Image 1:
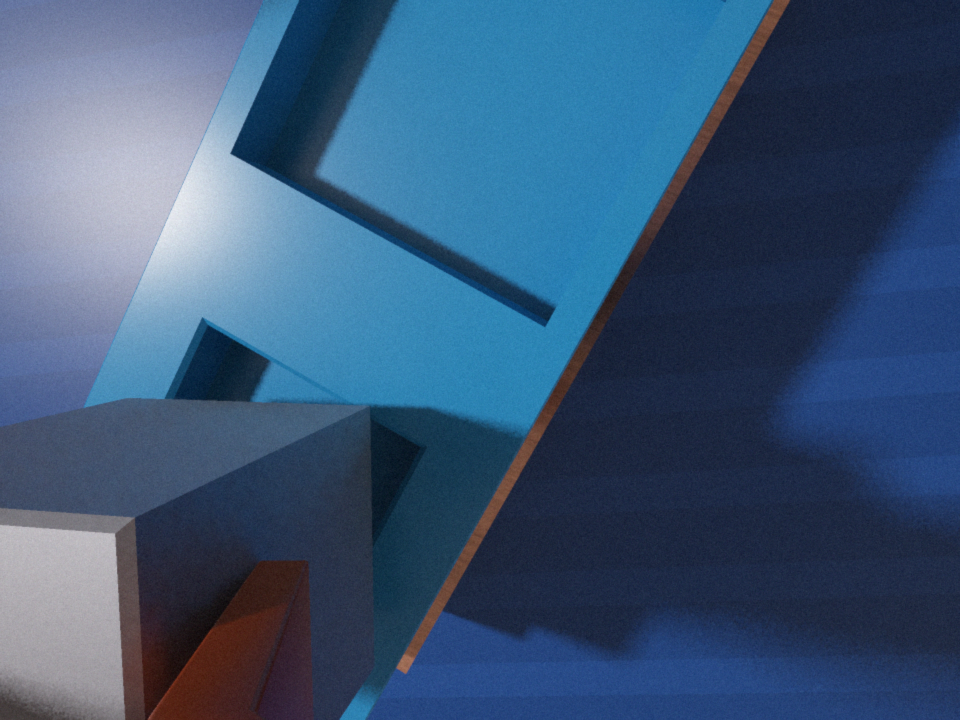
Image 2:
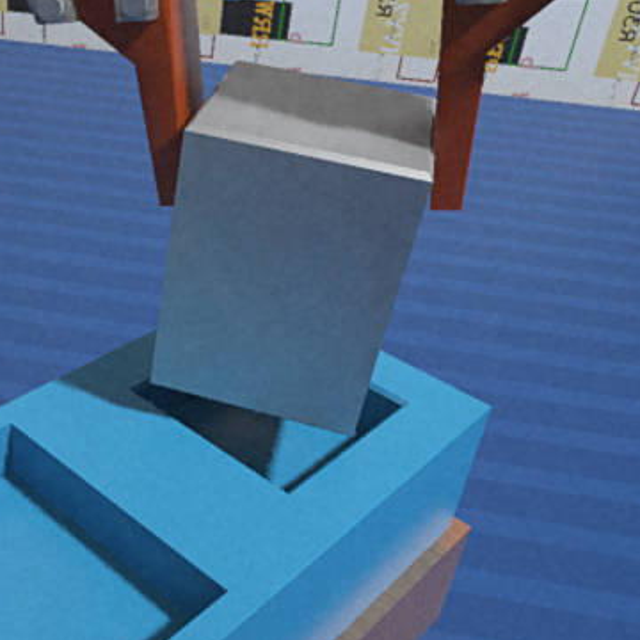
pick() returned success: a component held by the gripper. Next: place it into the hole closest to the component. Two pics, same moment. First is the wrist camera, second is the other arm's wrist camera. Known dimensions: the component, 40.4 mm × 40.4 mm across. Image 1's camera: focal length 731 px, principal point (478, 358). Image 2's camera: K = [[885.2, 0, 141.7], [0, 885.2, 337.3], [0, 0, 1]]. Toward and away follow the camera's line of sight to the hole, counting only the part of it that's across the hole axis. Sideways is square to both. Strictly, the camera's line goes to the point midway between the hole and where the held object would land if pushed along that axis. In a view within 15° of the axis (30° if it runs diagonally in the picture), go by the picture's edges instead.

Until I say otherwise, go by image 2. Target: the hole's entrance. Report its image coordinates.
(269, 395)

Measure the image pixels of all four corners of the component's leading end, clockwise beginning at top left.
(200, 292), (364, 331), (347, 435), (155, 384)

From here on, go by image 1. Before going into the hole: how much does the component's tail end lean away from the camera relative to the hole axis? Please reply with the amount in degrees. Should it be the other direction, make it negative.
2.1

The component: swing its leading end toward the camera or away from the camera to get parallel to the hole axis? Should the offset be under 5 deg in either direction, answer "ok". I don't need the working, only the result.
ok

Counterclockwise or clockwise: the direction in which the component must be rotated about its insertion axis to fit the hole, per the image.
clockwise

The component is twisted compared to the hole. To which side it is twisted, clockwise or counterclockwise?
Counterclockwise

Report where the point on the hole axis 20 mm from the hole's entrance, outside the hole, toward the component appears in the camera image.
(193, 532)

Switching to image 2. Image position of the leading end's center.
(266, 356)

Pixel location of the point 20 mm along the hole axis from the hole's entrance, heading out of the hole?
(283, 316)

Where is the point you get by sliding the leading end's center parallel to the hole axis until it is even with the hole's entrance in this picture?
(262, 383)

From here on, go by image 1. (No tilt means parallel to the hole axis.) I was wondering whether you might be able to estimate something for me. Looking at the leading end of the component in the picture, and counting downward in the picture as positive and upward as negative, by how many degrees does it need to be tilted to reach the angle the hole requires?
-2.0°

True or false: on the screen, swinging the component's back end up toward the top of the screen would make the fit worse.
True

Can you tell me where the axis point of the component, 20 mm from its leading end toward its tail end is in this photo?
(175, 577)

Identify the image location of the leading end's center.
(252, 527)

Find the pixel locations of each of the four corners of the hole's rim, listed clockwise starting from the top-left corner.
(204, 325), (419, 448), (309, 652), (109, 530)

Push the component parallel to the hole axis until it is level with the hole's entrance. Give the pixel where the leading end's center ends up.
(271, 513)

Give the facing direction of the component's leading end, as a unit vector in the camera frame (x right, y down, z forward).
[0.20, -0.10, 0.97]

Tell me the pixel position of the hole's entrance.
(257, 491)

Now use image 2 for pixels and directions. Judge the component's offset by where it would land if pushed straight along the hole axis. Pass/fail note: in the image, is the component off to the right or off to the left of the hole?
Off to the left
